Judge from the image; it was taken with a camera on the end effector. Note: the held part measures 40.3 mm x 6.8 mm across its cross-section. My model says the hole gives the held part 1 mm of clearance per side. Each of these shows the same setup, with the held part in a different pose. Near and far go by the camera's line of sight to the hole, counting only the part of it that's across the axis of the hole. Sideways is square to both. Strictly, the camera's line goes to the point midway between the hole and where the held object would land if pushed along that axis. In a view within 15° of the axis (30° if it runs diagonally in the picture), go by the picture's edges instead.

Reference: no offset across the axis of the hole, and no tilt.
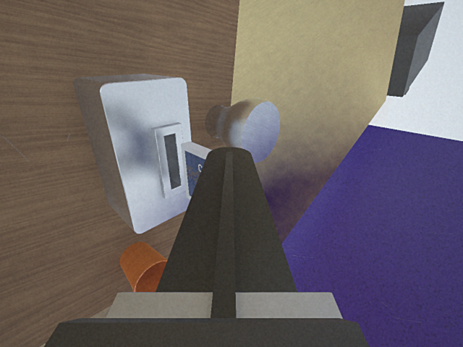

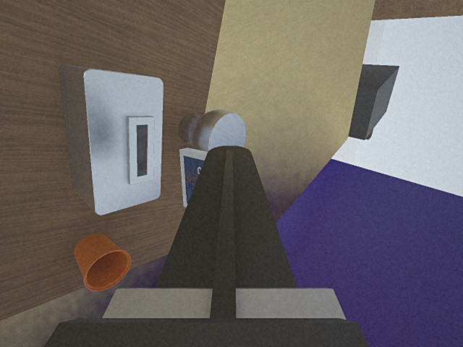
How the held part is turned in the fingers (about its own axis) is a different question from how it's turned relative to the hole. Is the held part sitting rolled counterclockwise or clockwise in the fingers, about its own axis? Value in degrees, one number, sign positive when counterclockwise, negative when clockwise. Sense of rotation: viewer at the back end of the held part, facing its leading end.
-7.1

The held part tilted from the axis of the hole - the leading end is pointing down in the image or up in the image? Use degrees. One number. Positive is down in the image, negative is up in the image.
6.7
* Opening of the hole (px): (142, 151)
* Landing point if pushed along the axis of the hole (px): (145, 156)
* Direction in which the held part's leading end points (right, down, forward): [-0.76, -0.20, 0.62]

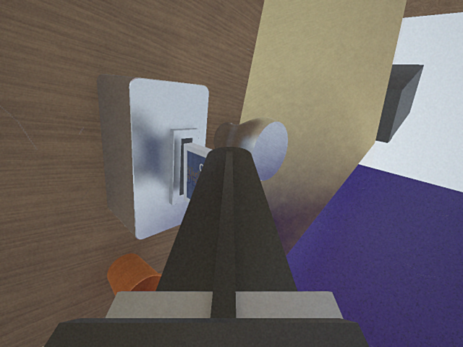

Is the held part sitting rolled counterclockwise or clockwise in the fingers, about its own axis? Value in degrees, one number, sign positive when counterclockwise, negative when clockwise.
-7.6

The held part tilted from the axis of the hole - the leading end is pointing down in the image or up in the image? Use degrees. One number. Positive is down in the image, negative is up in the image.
0.7
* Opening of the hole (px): (185, 167)
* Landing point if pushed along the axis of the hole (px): (181, 168)
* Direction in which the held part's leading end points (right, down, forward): [-0.72, -0.30, 0.63]

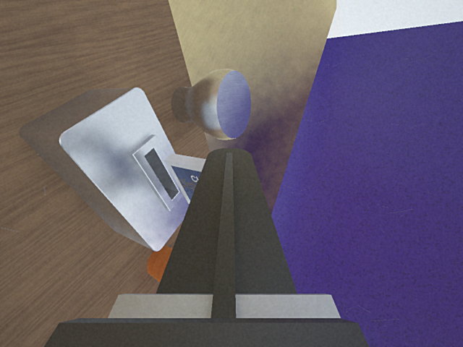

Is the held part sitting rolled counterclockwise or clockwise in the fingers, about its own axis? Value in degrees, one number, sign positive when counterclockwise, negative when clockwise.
19.0

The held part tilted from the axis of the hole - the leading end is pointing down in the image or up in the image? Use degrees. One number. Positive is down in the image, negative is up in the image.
0.0
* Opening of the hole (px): (163, 175)
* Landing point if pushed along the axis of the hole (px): (163, 176)
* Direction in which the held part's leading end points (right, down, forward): [-0.84, -0.17, 0.51]

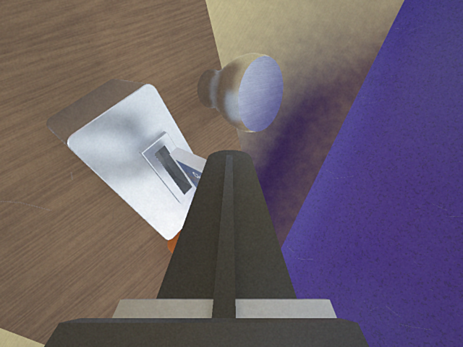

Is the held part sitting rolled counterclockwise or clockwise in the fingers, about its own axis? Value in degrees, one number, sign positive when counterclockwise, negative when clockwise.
27.5

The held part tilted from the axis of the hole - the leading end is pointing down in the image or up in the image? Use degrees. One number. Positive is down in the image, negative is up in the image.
0.1
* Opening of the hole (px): (175, 172)
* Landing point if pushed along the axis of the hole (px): (180, 167)
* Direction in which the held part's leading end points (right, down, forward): [-0.71, -0.32, 0.63]
